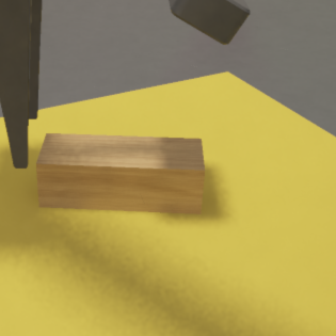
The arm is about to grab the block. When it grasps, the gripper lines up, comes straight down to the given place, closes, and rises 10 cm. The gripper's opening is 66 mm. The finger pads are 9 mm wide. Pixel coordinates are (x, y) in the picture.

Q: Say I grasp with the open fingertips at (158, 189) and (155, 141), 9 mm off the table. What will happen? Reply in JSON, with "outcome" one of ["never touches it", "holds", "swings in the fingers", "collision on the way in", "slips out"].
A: {"outcome": "collision on the way in"}
